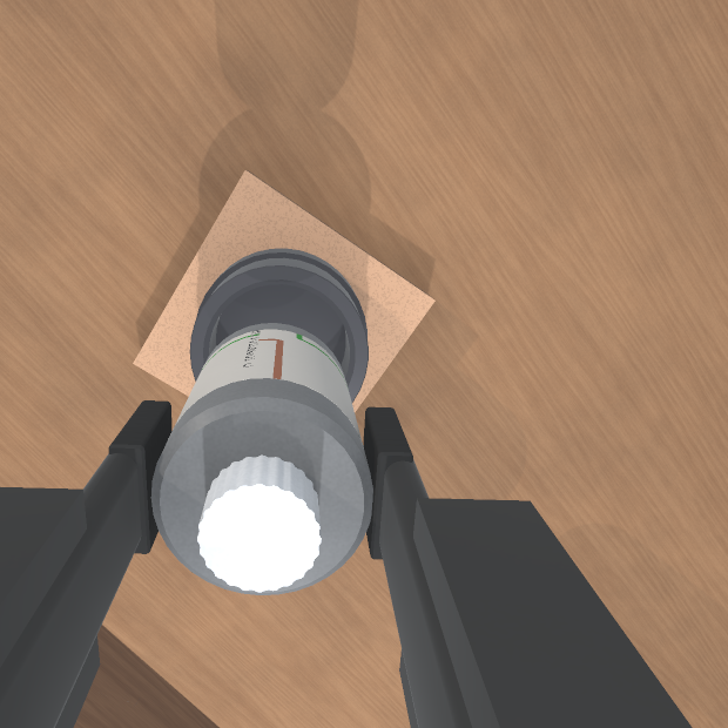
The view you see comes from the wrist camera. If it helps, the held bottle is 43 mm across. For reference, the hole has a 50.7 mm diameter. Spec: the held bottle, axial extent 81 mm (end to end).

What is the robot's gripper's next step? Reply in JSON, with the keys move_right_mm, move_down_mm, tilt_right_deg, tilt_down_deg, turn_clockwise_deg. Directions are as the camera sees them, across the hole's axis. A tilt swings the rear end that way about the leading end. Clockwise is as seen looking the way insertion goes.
{"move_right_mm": 0.6, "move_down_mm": 0.4, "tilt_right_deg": -1, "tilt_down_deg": 0, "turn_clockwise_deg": 0}
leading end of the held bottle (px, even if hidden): (273, 394)
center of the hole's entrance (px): (279, 356)
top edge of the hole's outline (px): (278, 285)
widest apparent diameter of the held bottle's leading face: 133 px
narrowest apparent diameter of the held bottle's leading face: 126 px
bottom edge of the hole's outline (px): (280, 422)
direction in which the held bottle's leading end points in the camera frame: [-0.03, -0.35, 0.94]
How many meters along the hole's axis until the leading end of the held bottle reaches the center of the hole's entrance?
Can't tell exactly from nearly end-on: probably 0.0380 to 0.0620 m. A side view would settle it.
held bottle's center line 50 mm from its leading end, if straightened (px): (264, 465)
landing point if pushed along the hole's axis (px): (277, 355)
